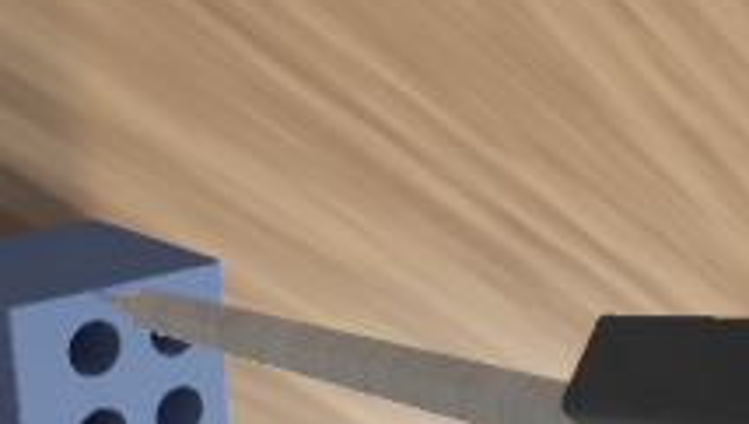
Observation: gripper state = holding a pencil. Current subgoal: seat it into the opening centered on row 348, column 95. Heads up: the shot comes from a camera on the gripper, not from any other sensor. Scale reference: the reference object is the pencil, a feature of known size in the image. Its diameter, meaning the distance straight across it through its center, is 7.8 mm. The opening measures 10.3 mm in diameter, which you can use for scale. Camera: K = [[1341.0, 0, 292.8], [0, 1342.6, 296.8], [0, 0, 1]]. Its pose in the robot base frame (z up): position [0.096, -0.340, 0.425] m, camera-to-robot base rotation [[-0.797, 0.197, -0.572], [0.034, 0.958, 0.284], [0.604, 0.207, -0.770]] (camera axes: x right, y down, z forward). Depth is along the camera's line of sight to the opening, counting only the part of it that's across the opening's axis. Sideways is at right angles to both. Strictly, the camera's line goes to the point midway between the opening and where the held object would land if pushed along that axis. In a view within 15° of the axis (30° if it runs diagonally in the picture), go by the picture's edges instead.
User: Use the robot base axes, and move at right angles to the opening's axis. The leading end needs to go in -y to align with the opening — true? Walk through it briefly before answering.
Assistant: Move down in the image ≈ 8.8 mm, along [0.55, 0.84, 0.00]
Move away from the camera ≈ 1.1 mm, along [-0.84, 0.55, 0.00]
y: 8.8 × 0.84 + 1.1 × 0.55 = 8.0 mm
=> no
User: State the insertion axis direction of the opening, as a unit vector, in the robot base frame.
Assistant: [0.00, 0.00, -1.00]
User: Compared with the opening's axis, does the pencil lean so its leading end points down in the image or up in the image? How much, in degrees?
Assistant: down, 3 degrees
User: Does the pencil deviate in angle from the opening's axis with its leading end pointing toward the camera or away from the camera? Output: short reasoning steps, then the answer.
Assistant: Leading end at (112, 299)
50 mm back along its center line: (255, 337)
If it were straight, that would be at (285, 372)
The difference has a component of 39.0 px toward the camera
At about 5.41 px/mm, that's 39.0 / 5.41 = 7.2 mm
Its tail end leans asin(7.2 / 50) = 8° that way, so its leading end points away from the camera
=> away
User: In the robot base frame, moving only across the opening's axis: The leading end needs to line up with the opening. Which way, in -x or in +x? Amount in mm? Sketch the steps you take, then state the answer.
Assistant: Move down in the image ≈ 8.8 mm, along [0.55, 0.84, 0.00]
Move away from the camera ≈ 1.1 mm, along [-0.84, 0.55, 0.00]
x: 8.8 × 0.55 + 1.1 × -0.84 = 3.9 mm
=> +x, 3.9 mm
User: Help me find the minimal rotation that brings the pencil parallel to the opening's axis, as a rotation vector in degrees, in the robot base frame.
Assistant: [-7, -5, 0]
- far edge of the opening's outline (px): (117, 358)
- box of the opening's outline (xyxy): [68, 319, 120, 377]
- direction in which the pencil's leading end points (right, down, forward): [-0.52, -0.10, 0.85]
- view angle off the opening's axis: 33 degrees
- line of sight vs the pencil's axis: 25 degrees
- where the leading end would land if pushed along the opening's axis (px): (111, 299)
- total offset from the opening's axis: 8.9 mm
